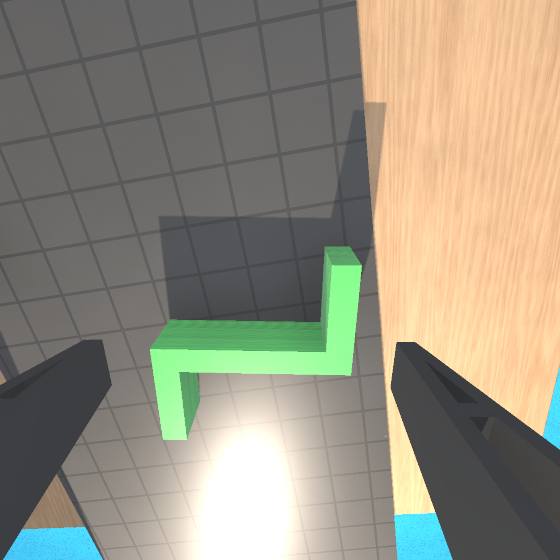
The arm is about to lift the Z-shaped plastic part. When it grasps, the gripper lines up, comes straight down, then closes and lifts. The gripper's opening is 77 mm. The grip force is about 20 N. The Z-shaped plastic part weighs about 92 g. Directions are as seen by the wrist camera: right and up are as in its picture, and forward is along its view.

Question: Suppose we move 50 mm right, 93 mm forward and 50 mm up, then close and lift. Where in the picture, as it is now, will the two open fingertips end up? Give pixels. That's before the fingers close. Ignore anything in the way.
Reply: [286, 228] and [431, 228]

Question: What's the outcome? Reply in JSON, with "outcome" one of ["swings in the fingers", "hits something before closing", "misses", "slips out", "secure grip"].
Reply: {"outcome": "misses"}

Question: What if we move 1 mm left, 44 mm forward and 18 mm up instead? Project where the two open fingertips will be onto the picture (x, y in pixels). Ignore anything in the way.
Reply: [160, 290] and [355, 291]

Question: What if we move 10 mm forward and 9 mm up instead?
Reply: [124, 324] and [382, 326]

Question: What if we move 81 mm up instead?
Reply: [107, 65] and [393, 62]

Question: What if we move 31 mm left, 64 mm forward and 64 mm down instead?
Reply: [107, 470] and [277, 472]
